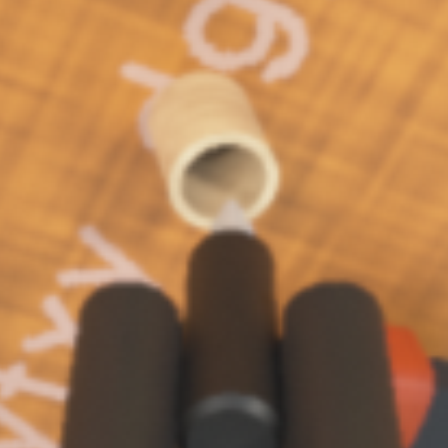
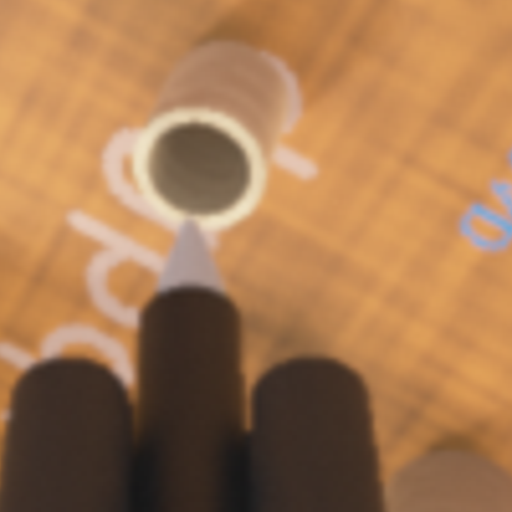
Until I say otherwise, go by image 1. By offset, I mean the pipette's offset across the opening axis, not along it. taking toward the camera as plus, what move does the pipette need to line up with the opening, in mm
-1.9 mm
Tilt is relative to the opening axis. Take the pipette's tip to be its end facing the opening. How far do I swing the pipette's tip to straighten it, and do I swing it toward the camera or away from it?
10°, toward the camera
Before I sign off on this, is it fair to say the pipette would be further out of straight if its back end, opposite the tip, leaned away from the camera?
No
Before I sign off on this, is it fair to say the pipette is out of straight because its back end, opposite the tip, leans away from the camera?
No
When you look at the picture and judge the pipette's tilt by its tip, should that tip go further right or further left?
The tip should go further left.
